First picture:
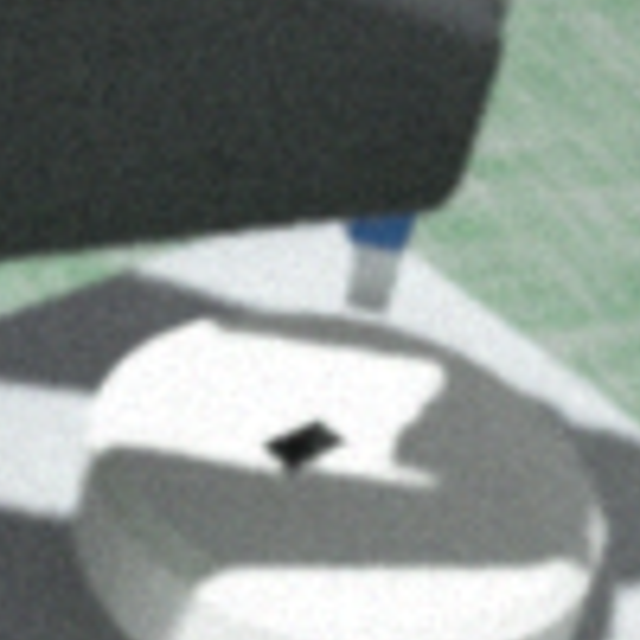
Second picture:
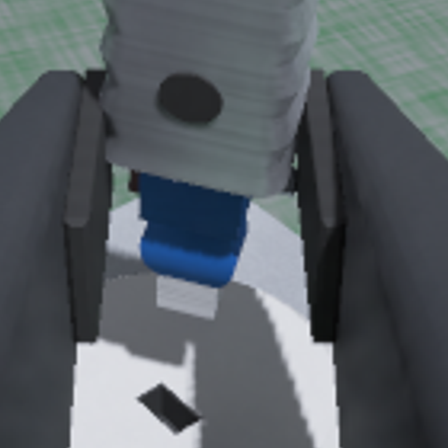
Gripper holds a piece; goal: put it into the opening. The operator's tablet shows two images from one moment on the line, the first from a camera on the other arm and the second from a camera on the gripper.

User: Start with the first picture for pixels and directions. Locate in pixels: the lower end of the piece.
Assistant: [372, 289]

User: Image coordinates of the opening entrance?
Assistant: [304, 443]

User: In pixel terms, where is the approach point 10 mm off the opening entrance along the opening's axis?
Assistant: [333, 337]

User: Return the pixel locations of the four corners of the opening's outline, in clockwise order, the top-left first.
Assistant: [258, 443], [319, 418], [349, 442], [288, 469]

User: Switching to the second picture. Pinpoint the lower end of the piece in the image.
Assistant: [188, 302]

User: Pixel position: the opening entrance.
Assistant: [168, 408]

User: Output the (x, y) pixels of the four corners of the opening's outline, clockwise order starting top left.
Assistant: [138, 398], [161, 384], [199, 418], [176, 433]

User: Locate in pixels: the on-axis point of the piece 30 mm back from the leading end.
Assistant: [206, 89]

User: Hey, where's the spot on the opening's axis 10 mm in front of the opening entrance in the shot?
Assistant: [170, 349]

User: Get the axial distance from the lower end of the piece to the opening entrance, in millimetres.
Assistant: 15.8 mm

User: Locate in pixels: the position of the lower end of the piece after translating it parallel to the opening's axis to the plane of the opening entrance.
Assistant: [183, 398]

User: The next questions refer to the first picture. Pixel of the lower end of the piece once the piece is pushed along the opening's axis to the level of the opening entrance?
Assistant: [325, 459]

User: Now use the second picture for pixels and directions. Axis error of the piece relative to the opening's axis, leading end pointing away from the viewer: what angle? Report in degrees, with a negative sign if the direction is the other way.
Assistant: +5.5

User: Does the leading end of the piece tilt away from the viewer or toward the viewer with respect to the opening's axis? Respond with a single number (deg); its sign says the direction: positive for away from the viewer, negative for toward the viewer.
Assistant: +5.5

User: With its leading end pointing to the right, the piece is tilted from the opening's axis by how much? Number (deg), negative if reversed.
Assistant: -1.1

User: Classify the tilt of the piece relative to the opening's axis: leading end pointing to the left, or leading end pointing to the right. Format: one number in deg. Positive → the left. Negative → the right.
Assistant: +1.1

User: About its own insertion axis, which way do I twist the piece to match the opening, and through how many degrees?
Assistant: Clockwise, through 34.3 degrees.

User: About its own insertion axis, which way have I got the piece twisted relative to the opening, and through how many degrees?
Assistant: Counterclockwise, through 34.3 degrees.

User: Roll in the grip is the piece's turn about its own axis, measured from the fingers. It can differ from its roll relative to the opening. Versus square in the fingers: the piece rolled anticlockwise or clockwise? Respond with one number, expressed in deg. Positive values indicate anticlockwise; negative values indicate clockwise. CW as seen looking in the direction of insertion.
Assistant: -14.9

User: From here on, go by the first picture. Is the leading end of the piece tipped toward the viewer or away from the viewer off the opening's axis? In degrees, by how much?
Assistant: away, 2.2 degrees

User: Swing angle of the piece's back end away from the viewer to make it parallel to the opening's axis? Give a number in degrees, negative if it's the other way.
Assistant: +2.2
